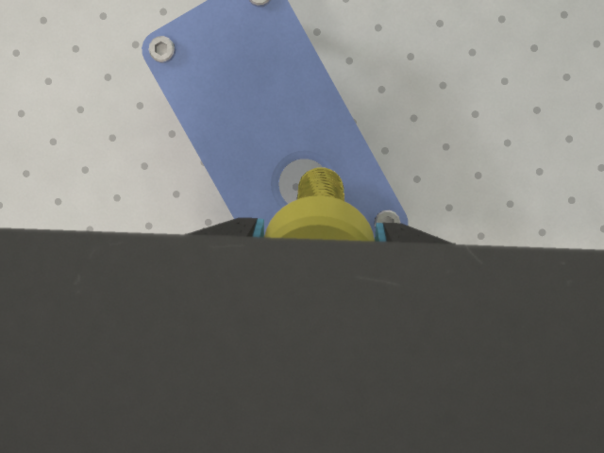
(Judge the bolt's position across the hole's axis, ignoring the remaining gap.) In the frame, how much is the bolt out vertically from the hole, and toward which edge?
1.1 mm, toward the bottom edge
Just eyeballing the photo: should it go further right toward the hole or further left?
It should go further left.
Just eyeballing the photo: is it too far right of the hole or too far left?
It's too far right.
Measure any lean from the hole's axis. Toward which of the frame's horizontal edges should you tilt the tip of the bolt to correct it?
Toward the bottom edge
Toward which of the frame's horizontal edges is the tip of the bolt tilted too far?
Toward the top edge
